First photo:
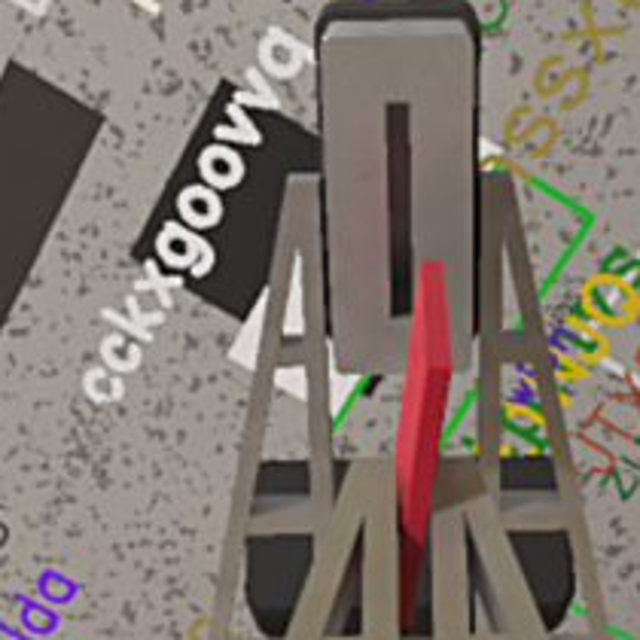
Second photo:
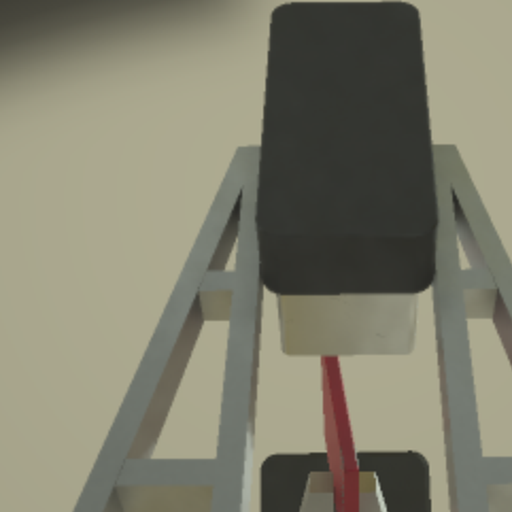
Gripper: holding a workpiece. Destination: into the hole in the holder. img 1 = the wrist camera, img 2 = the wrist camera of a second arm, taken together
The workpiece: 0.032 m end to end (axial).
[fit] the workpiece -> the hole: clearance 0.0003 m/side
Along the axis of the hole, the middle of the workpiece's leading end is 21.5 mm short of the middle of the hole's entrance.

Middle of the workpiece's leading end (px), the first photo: (415, 372)
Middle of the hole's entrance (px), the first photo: (399, 213)
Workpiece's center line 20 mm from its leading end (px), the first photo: (417, 447)
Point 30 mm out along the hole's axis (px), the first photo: (399, 289)
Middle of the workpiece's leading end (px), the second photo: (338, 395)
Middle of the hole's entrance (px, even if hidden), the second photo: (347, 237)
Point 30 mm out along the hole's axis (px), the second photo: (348, 362)
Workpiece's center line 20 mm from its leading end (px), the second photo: (339, 463)
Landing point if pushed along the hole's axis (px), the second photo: (336, 304)
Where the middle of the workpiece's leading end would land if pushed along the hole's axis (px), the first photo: (414, 310)
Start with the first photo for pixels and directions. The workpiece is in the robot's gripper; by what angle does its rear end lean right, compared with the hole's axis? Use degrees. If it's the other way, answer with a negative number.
0
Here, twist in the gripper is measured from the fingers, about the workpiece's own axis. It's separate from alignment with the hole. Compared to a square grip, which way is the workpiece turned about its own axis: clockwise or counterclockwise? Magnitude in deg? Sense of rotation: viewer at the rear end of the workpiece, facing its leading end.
9° clockwise
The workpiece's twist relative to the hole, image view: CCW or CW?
CW
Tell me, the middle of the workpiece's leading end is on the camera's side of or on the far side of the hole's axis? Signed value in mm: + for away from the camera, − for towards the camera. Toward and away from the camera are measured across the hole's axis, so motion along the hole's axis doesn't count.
11.4
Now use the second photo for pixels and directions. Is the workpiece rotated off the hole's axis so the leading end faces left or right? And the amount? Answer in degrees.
0°
